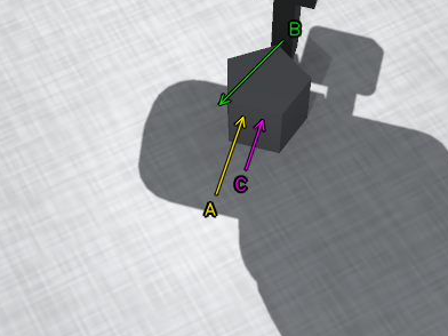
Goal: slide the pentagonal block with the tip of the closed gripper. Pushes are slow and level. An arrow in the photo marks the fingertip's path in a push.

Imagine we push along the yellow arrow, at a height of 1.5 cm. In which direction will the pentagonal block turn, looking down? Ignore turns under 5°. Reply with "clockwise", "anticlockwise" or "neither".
clockwise
